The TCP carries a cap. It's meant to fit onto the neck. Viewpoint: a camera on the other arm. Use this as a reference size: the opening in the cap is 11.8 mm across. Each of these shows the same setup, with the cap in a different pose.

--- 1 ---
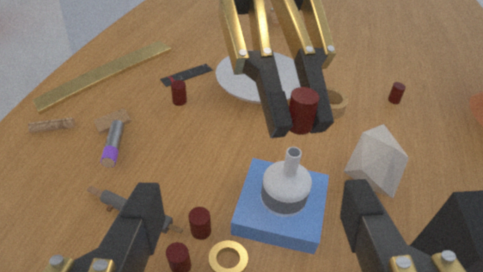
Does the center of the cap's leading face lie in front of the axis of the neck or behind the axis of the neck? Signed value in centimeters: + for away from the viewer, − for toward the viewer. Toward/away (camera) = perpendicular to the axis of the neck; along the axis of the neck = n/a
-0.4
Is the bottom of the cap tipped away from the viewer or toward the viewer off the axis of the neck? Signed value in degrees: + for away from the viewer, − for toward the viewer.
0
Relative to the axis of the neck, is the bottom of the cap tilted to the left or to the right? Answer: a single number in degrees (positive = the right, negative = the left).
0

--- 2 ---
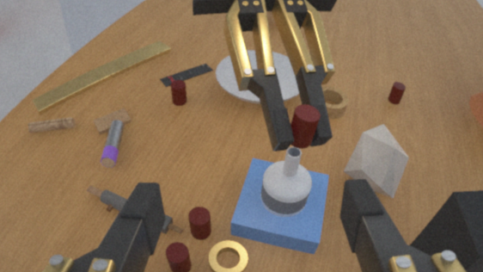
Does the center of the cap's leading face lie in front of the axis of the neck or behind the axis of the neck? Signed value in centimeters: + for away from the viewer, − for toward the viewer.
0.2
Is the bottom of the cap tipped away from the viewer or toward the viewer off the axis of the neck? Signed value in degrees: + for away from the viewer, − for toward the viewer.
-2
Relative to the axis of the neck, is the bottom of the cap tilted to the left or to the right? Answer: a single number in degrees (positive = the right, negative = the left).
-4

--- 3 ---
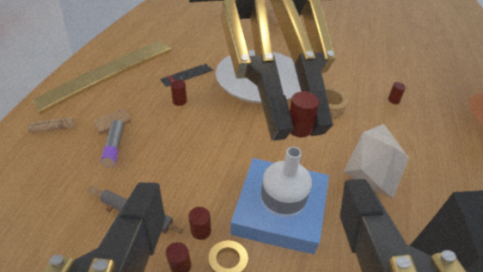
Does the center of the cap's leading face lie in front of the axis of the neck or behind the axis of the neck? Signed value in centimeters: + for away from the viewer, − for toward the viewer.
0.0
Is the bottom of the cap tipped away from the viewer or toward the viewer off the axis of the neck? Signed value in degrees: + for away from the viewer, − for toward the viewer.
0
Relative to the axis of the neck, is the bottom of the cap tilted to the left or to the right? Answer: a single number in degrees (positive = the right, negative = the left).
0

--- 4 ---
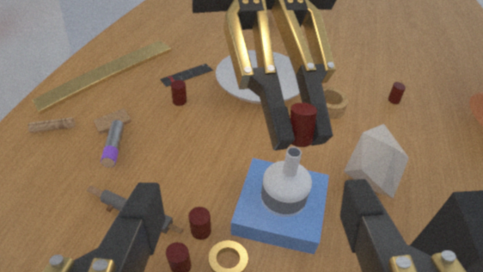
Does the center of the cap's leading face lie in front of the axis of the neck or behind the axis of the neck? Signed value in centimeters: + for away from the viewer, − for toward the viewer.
0.1
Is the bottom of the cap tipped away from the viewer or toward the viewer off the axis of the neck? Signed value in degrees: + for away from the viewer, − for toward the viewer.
-10
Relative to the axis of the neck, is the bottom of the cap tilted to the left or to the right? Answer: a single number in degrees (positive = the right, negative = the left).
4

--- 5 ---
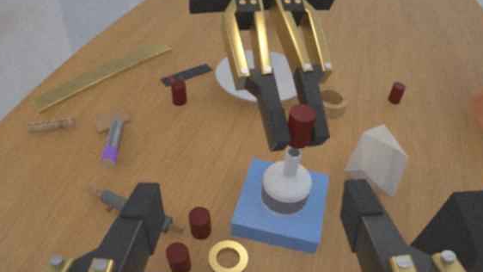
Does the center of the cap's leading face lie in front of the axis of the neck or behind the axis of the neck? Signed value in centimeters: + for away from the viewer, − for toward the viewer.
0.0
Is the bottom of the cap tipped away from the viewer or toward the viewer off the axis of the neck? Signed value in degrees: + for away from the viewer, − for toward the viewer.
0
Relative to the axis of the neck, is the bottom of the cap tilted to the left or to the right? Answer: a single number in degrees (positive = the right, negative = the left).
0

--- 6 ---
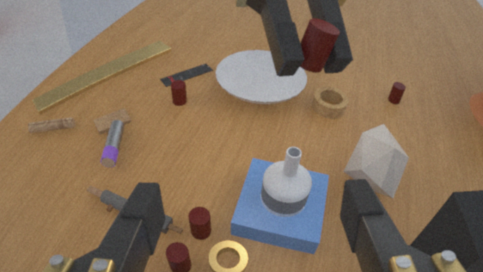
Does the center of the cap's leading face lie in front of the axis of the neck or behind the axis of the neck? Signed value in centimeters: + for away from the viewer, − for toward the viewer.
-0.3
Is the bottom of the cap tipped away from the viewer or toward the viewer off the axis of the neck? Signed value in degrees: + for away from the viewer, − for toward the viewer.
-5
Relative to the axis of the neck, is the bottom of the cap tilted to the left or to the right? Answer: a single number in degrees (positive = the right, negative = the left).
-12

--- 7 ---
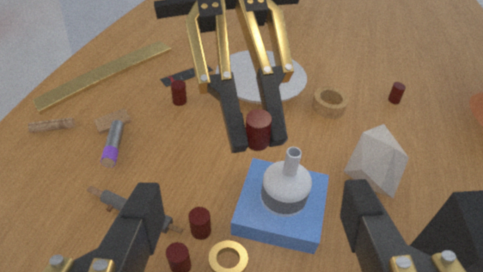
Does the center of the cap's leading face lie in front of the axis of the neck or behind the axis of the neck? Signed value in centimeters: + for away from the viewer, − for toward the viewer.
0.2
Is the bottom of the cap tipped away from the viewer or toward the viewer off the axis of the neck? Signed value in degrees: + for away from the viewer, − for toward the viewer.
6
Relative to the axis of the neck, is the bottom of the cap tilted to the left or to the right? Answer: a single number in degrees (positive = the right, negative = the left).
2

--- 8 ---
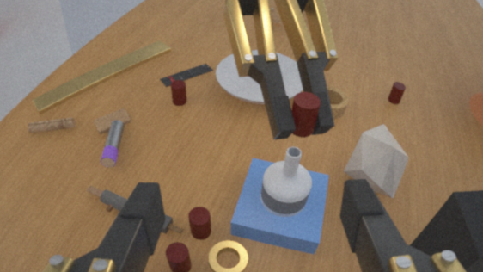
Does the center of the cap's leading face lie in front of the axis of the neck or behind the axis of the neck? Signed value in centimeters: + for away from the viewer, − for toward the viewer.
0.3
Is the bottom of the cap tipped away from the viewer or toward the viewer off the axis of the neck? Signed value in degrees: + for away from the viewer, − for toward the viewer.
0
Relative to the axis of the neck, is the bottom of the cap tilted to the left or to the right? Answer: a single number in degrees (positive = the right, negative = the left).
0
